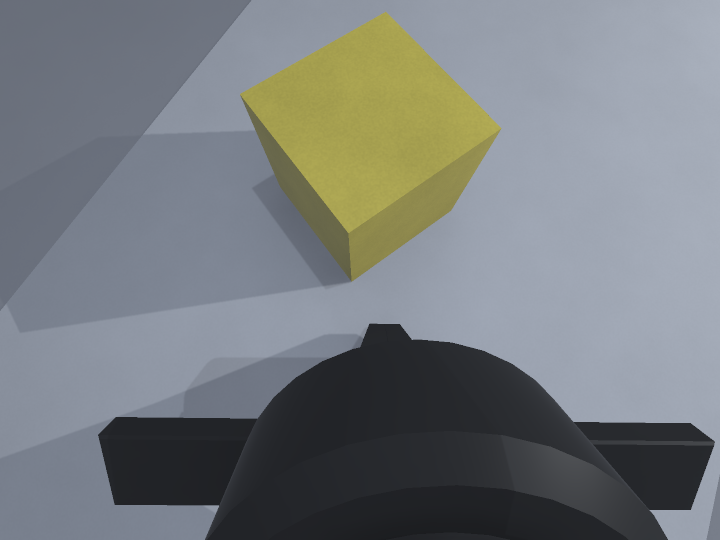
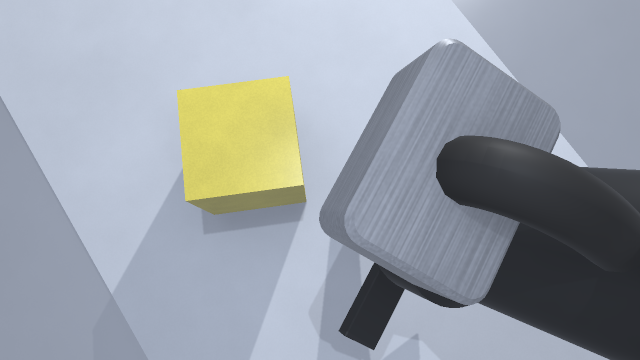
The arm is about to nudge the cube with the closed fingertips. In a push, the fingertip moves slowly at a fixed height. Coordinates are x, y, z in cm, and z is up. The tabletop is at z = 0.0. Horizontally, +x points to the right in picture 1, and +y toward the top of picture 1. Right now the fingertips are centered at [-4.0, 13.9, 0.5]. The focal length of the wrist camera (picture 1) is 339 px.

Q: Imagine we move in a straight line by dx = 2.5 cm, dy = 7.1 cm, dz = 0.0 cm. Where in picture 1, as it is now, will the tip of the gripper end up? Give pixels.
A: [438, 168]

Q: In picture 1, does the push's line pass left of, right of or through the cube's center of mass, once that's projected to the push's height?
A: Right of it

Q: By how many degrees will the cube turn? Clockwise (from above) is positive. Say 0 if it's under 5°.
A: -31

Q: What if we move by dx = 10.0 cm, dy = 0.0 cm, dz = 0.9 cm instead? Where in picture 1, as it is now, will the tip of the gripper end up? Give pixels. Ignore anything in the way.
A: [670, 331]
